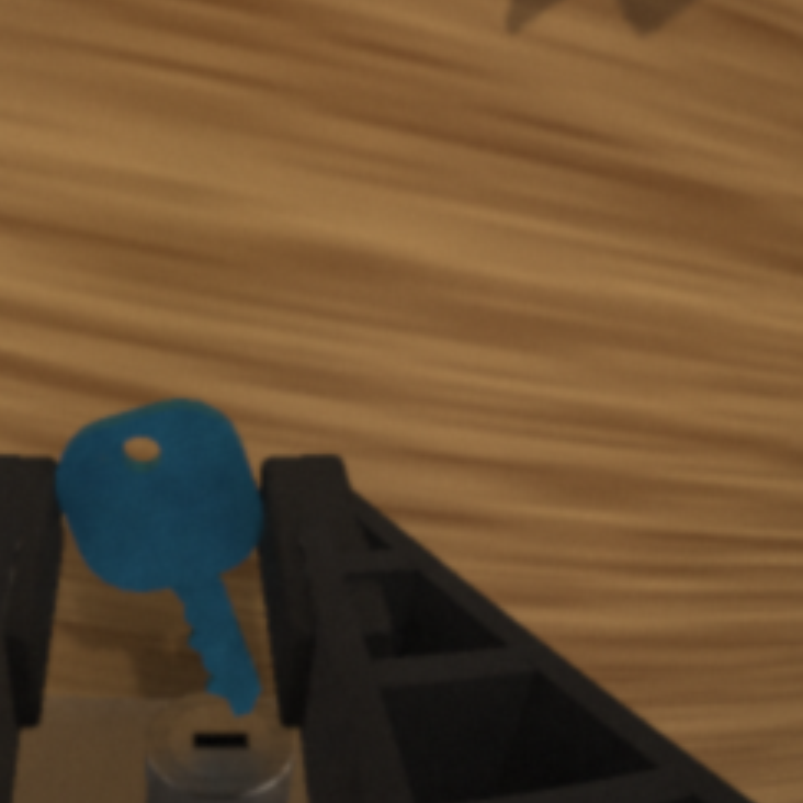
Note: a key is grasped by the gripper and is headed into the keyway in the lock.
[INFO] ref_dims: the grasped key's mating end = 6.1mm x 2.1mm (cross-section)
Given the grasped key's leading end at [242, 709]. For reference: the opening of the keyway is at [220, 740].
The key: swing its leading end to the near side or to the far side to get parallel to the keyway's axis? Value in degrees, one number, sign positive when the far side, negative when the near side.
9
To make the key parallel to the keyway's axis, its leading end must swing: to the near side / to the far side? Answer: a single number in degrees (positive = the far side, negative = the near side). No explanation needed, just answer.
9
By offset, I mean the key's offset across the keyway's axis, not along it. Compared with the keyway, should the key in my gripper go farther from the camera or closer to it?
It should go closer to the camera.
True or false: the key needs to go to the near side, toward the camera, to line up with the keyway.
True
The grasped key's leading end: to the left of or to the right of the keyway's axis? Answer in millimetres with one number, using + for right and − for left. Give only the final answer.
2
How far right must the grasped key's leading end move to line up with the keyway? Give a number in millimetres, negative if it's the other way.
-2
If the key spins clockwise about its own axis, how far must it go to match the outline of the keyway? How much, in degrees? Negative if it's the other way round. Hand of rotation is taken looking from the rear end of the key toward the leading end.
1
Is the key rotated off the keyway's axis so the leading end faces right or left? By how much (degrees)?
Right, 20 degrees
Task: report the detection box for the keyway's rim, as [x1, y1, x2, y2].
[192, 731, 249, 749]
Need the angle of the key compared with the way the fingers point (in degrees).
101 degrees
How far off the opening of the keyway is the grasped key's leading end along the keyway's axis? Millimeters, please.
4 mm
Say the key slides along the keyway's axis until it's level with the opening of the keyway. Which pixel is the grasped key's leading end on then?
[240, 732]
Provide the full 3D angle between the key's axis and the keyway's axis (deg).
22 degrees
